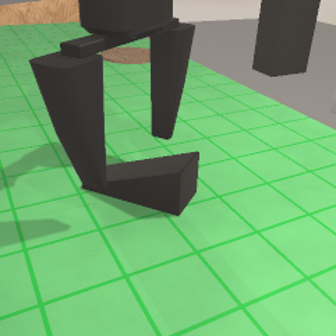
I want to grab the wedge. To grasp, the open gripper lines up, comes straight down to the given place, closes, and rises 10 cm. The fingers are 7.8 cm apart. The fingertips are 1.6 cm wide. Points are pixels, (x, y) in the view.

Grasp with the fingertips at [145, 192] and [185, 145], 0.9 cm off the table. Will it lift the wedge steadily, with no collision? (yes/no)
no
